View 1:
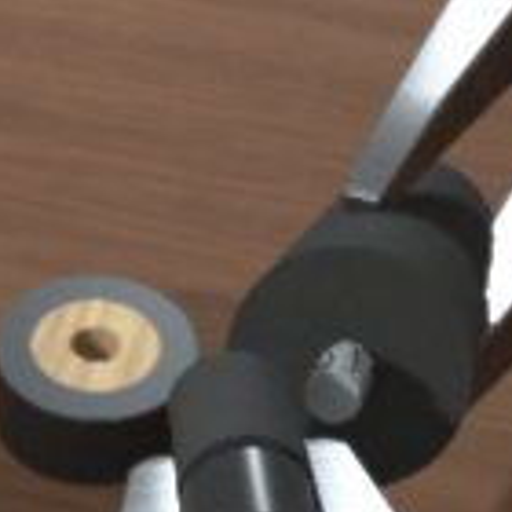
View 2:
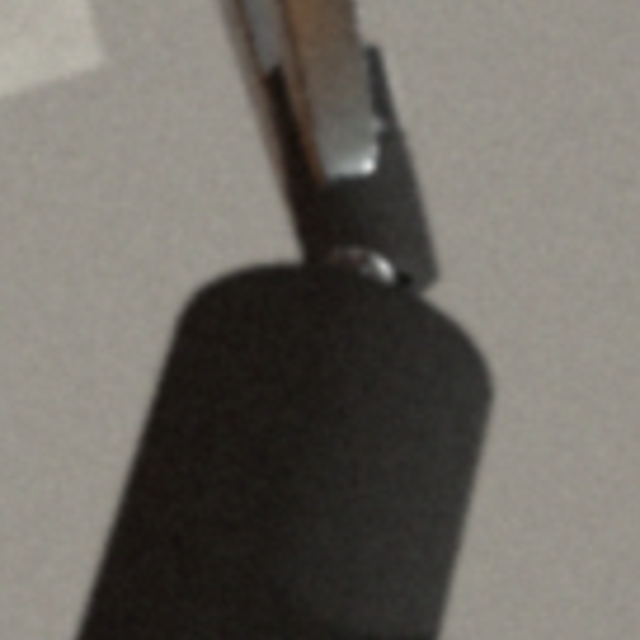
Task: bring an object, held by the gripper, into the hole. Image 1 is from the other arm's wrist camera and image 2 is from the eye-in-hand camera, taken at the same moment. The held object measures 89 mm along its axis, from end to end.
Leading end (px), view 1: [332, 396]
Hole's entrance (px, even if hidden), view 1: [229, 399]
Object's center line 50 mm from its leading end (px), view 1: [385, 292]
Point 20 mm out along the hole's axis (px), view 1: [208, 279]
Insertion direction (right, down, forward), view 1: [0.11, 0.50, -0.86]
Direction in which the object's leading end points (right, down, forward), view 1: [-0.20, 0.09, -0.97]
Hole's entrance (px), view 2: [375, 287]
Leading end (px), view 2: [358, 270]
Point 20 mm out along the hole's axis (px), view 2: [423, 495]
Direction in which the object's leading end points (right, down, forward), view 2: [0.26, -0.75, 0.61]
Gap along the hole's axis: 2.4 mm
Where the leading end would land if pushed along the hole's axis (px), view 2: [352, 245]
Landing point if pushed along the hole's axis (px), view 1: [336, 412]
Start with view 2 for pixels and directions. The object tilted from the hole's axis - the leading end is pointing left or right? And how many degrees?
Right, 21°
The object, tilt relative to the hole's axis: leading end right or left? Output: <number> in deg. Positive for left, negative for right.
-21
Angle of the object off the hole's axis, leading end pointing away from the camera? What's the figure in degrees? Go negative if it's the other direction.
22
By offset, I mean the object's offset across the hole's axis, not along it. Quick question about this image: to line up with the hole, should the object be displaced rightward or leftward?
It should be displaced rightward.
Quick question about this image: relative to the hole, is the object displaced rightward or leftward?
It's displaced leftward.
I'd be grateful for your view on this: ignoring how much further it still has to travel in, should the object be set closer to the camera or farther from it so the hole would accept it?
farther
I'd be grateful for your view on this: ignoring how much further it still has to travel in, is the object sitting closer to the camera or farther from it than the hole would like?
closer
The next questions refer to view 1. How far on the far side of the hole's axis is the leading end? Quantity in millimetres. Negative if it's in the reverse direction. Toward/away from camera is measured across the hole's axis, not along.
4.6
